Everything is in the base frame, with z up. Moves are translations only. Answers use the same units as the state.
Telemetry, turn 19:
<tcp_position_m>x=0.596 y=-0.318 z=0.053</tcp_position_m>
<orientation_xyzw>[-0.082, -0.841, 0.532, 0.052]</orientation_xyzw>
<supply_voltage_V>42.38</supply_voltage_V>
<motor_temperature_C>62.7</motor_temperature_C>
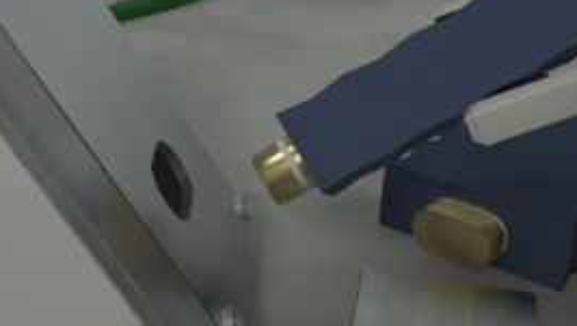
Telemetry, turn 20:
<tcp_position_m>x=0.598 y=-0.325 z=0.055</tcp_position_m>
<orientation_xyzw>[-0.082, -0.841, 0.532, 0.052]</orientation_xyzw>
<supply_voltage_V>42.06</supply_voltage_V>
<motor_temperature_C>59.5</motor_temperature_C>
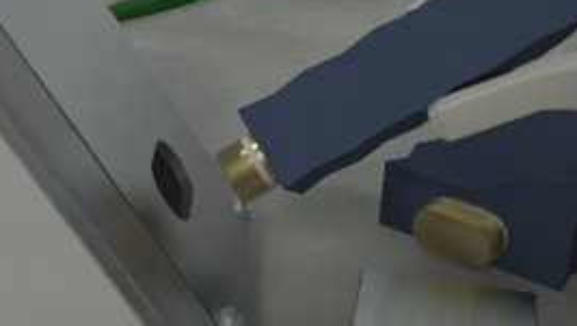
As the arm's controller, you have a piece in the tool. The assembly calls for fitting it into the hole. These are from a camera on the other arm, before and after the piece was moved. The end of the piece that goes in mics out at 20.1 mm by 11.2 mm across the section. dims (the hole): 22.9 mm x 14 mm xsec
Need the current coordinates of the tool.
x=0.598 y=-0.325 z=0.055

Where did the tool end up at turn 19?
x=0.596 y=-0.318 z=0.053

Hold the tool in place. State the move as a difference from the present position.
x=0.000 y=0.000 z=0.000

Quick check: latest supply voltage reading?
42.06 V
